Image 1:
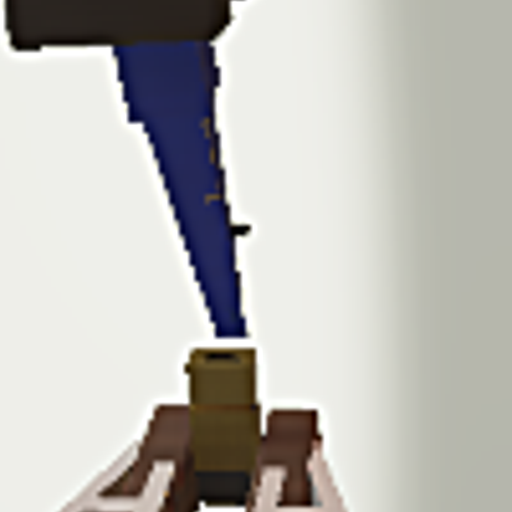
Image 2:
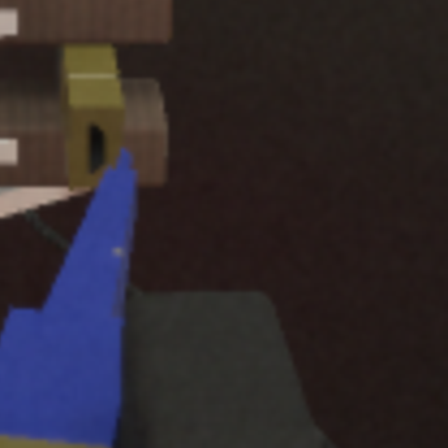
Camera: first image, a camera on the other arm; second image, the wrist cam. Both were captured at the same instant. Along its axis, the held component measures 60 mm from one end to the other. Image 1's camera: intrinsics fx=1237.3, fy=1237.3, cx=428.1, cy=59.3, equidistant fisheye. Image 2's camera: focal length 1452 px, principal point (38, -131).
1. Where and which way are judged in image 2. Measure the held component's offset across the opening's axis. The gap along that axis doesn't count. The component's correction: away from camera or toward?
Toward the camera.

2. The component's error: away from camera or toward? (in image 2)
Away from the camera.

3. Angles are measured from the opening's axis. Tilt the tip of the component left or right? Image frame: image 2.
Left

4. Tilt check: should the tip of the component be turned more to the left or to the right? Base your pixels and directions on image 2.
left

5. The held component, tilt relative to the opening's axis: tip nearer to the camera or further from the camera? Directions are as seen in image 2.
Further

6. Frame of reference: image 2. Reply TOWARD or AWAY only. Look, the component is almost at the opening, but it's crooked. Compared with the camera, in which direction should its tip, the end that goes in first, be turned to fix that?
TOWARD
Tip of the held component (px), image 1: (233, 336)
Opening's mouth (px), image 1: (221, 357)
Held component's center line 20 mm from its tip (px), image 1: (203, 215)
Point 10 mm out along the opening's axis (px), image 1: (216, 290)
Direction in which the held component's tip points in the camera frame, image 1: [0.11, 0.89, 0.44]
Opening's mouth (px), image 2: (96, 148)
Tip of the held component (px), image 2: (126, 170)
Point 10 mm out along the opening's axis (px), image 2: (104, 204)
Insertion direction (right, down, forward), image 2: [-0.03, -0.32, 0.95]
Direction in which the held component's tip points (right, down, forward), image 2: [0.17, -0.21, 0.96]
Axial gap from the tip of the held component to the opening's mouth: 1.8 mm
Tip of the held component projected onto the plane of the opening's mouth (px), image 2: (125, 161)
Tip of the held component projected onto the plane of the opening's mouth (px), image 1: (234, 347)

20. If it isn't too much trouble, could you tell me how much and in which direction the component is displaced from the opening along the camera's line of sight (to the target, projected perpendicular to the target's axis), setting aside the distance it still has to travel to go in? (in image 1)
2.5 mm away from the camera

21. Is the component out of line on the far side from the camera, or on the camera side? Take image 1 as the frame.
On the far side from the camera, 2.5 mm.
